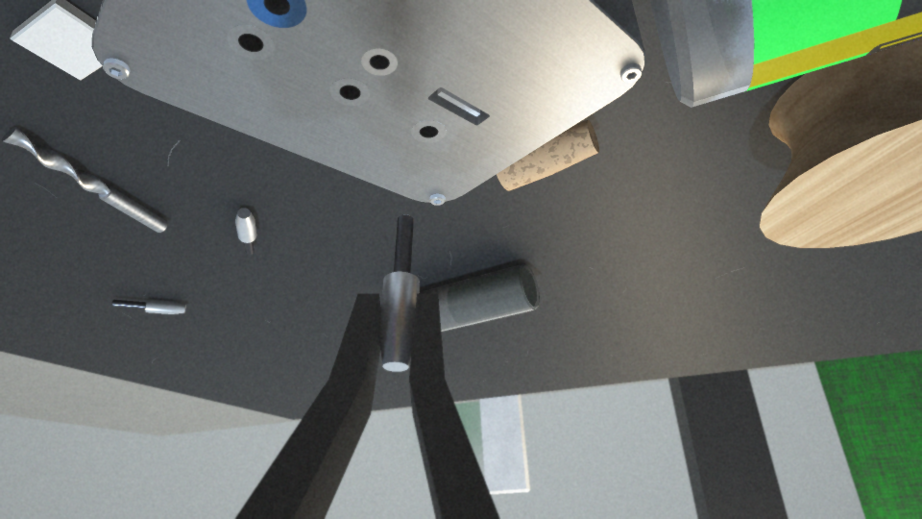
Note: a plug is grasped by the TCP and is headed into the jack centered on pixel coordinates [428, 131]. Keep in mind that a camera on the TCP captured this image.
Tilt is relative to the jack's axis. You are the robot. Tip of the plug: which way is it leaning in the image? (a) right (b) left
a

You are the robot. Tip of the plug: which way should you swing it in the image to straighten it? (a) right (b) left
b

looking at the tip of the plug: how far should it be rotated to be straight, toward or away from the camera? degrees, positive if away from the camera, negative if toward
-7°

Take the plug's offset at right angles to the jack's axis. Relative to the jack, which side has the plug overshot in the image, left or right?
Left

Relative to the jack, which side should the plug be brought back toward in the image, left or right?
Right

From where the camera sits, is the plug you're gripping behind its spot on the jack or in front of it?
Behind

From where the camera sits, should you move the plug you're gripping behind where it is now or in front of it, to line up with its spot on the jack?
In front

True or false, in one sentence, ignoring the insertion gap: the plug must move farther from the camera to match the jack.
False, it must not move farther from the camera.
